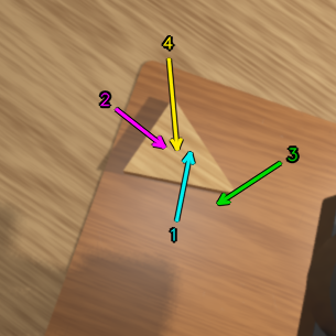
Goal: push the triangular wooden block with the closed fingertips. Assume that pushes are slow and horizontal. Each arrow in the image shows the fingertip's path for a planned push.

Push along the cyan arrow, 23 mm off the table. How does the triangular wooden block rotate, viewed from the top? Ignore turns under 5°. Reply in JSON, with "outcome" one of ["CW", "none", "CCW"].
{"outcome": "CCW"}
